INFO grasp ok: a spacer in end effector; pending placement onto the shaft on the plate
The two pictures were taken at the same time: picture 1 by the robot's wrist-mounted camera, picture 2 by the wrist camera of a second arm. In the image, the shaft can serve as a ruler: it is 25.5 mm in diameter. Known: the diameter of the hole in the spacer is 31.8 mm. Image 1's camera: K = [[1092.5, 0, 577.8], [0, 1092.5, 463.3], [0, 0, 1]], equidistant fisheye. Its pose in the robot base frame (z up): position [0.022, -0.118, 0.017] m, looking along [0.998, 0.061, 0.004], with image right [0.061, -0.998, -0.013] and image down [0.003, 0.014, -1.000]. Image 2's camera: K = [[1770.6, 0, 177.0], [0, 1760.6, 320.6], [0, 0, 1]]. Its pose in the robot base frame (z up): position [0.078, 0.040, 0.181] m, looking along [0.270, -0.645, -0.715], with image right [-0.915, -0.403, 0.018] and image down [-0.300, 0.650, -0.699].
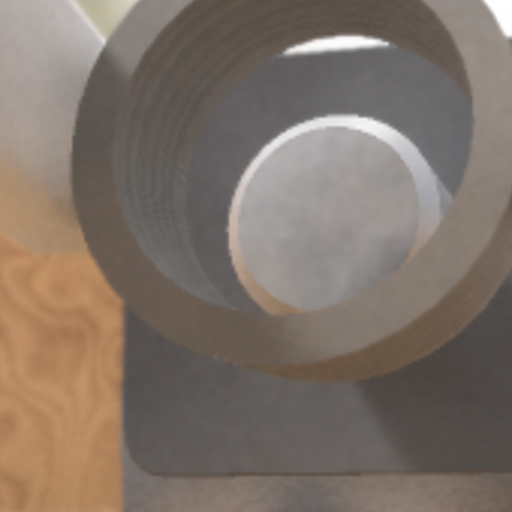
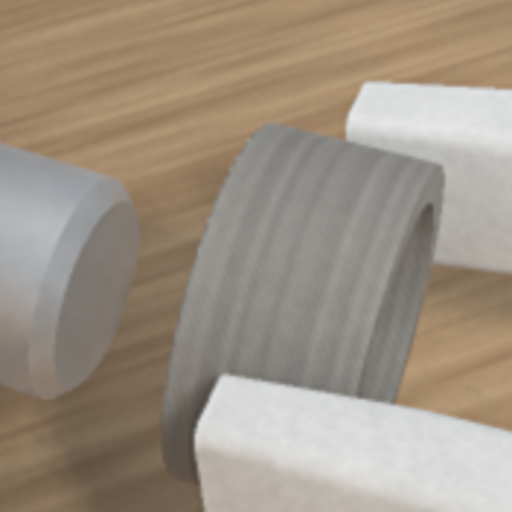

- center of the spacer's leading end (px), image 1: (333, 183)
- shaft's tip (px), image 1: (326, 217)
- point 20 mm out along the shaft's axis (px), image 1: (267, 171)
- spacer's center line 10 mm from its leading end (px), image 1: (310, 156)
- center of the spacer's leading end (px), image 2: (225, 302)
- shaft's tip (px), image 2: (98, 294)
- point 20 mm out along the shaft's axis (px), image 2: (269, 350)
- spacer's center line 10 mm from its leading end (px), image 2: (313, 326)
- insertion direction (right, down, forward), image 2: [-0.92, -0.30, 0.27]
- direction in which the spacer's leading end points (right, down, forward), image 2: [-0.94, -0.26, 0.23]
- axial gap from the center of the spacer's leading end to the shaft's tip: 13.0 mm
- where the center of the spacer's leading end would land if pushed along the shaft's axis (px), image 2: (116, 267)
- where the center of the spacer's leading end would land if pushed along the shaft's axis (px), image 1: (365, 212)
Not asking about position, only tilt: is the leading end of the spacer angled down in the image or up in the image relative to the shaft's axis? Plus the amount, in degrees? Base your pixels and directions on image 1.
0 degrees
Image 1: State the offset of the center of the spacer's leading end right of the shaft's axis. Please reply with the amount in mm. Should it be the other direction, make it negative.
4.6
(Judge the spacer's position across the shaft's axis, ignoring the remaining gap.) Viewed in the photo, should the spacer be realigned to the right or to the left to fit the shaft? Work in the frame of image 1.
Left
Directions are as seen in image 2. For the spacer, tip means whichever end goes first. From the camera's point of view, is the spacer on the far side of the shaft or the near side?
The far side
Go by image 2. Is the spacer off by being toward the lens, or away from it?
Away from the lens, 2.9 mm.
